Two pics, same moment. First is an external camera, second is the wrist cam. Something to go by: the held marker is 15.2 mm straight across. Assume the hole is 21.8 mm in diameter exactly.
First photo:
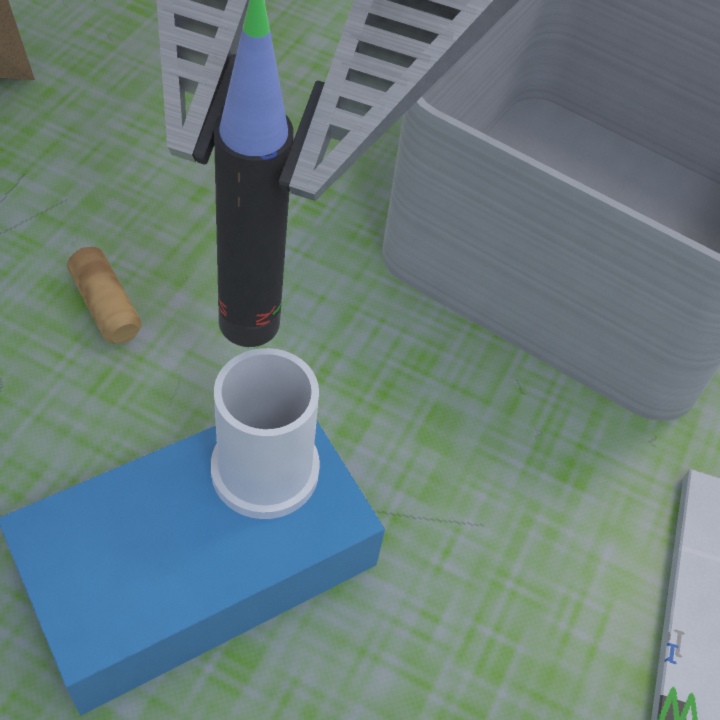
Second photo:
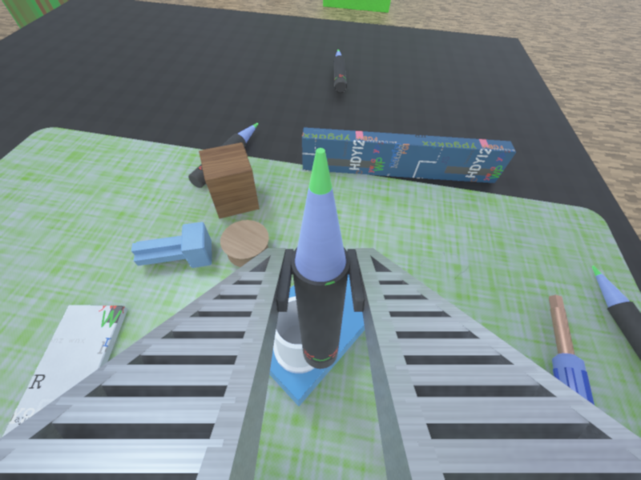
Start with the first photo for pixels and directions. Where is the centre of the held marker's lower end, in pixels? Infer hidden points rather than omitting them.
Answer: (249, 323)

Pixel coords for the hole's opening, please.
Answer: (266, 390)

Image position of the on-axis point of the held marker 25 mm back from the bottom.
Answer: (250, 264)

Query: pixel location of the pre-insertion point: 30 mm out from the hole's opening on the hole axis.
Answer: (268, 315)

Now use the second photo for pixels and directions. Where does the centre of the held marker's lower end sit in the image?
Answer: (320, 351)

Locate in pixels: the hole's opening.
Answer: (298, 321)

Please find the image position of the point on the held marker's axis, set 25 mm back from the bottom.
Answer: (320, 328)

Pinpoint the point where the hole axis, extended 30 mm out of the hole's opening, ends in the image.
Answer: (297, 293)

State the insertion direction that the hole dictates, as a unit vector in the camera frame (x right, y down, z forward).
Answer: [-0.04, 0.58, 0.81]

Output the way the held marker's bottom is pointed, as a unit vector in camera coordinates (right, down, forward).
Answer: [0.00, 0.63, 0.78]

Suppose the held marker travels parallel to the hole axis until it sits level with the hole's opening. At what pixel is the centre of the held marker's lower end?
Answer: (320, 353)

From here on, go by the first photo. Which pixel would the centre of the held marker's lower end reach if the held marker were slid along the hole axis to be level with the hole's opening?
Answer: (249, 332)

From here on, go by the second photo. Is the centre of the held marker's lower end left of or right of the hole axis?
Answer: Right

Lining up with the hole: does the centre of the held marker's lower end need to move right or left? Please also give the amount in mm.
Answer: 10.4 mm left

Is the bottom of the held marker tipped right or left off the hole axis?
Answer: Right

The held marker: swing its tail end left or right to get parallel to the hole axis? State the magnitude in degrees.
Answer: 3° right

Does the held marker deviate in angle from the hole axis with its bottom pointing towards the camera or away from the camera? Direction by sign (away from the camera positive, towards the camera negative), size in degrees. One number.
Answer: -4

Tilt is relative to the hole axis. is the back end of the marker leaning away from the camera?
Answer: yes

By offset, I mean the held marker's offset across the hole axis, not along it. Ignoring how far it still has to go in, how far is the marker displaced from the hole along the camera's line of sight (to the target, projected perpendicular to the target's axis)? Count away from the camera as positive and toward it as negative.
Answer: -14.7 mm

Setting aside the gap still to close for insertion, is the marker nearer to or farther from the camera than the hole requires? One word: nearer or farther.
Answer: nearer
